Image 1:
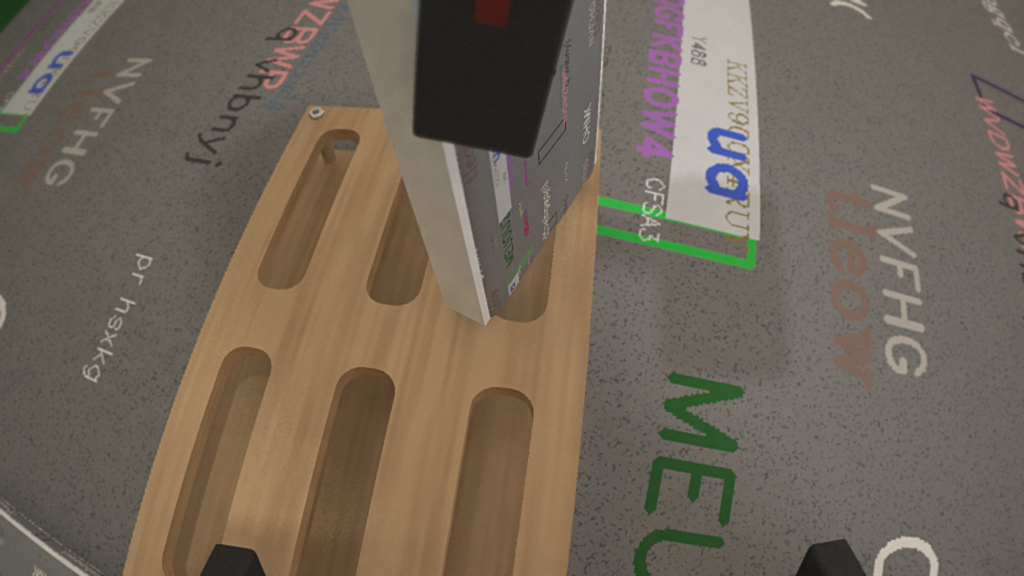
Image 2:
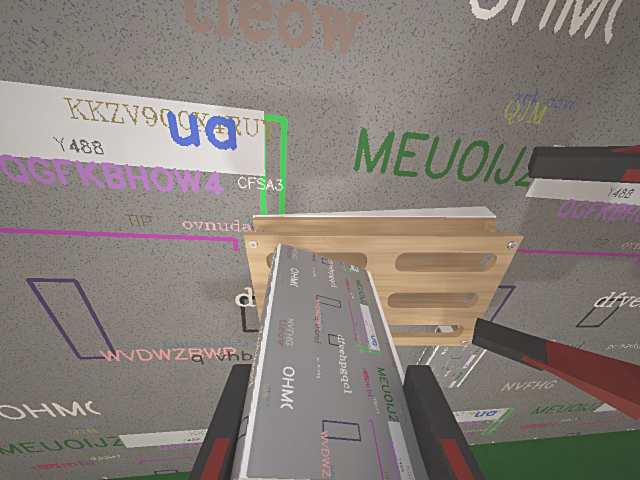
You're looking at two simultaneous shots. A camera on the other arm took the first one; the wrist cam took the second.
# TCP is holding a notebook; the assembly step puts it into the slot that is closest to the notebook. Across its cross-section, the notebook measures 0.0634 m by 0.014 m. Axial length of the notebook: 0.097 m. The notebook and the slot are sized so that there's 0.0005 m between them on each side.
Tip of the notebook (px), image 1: (527, 226)
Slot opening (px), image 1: (529, 223)
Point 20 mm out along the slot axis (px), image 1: (533, 174)
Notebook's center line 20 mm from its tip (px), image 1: (524, 178)
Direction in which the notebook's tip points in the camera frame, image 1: [0.06, 0.50, 0.86]
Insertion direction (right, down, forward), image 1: [-0.02, 0.53, 0.85]
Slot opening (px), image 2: (316, 262)
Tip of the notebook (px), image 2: (322, 265)
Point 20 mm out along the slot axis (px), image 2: (316, 282)
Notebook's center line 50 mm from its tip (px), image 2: (328, 337)
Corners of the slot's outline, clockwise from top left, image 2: (265, 252), (368, 252), (365, 271), (268, 271)
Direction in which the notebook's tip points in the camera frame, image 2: [-0.05, -0.57, 0.82]
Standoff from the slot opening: 3.0 mm
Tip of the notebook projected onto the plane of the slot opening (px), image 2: (322, 262)
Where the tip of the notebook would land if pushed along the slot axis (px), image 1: (527, 232)

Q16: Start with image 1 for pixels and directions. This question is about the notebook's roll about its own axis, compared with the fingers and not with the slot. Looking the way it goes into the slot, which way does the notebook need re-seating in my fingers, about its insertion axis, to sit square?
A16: Counterclockwise

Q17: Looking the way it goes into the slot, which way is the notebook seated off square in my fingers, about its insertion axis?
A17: Clockwise

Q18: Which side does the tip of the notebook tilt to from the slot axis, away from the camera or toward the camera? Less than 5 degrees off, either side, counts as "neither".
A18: neither

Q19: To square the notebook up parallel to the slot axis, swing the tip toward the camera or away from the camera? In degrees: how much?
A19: Toward, 3 degrees

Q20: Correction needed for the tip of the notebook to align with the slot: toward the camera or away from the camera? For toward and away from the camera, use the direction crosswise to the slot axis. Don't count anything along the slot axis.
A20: Away

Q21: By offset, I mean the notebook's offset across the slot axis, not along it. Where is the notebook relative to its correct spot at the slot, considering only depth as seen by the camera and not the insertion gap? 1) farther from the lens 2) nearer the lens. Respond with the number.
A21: 2

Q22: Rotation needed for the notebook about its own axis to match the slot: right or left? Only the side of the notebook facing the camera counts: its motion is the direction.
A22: Right

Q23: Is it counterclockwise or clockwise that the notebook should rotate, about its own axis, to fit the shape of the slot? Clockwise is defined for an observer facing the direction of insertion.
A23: Counterclockwise

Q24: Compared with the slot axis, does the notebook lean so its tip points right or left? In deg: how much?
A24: Right, 5 degrees

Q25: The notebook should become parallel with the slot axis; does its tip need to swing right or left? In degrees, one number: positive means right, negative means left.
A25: -5
